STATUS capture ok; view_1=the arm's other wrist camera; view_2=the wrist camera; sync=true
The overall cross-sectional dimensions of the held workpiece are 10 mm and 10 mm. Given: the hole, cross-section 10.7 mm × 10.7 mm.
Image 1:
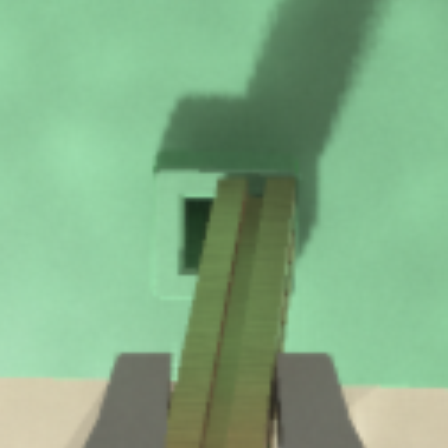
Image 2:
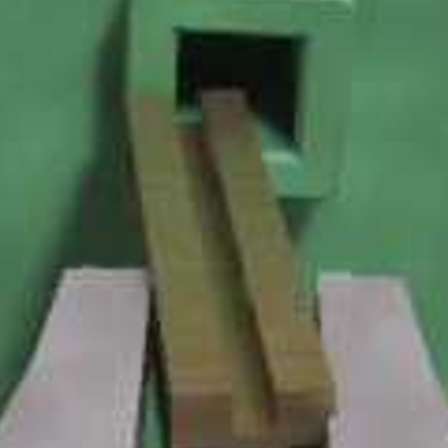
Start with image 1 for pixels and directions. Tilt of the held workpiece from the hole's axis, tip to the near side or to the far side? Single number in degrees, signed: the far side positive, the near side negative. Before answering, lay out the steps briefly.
If it were straight, the held workpiece would be seen about 25° from end-on
It's seen about 31° from end-on
Its rear end leans 31 - 25 = 6° to the far side, so its tip points to the near side
Answer: -6
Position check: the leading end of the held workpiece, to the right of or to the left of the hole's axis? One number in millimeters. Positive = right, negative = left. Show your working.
Tip at [257, 211], hole at [224, 236]
Gap along the axis ≈ 1.3 mm
Pushed straight in, it lands at [257, 207]
Its miss has a component of 33.5 px right
Scale that way ≈ 7.56 px/mm
Offset = 33.5 / 7.56 = 4.4 mm
Answer: 4.4
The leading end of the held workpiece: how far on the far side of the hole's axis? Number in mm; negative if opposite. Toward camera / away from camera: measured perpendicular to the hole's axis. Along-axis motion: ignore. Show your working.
Image 1: tip at [257, 211], hole at [224, 236]
Image 2: tip at [184, 146], hole at [235, 96]
Let g be the gap along the axis, d the offset away from image 1's camera, and s the offset to the right in image 1
s ≈ 4.4 mm
In image 1 it looks -3.3 mm out along the axis: 0.43 g + 0.9 d - 0.02 s = -3.3
In image 2 it looks 4.4 mm out along the axis: 0.4 g - 0.92 d + 0.01 s = 4.4
Solving: g = 1.3 mm, d = -4.2 mm
Answer: -4.2
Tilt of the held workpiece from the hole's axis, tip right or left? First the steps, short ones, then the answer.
Tip at [257, 211]
30 mm back along its center line: [236, 342]
If it were straight, that would be at [262, 321]
The difference has a component of 26.4 px left
At about 8.78 px/mm, that's 26.4 / 8.78 = 3.0 mm
Its rear end leans asin(3.0 / 30) = 6° that way, so its tip points right
Answer: Right
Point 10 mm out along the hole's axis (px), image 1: [224, 270]
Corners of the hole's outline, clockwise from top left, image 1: [185, 198], [266, 201], [263, 273], [183, 271]
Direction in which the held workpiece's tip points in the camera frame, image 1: [0.10, -0.45, 0.89]
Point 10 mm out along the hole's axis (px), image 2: [235, 144]
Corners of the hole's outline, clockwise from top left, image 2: [177, 34], [302, 42], [293, 155], [171, 148]
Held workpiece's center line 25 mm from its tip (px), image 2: [208, 255]
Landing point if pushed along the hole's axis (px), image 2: [185, 140]
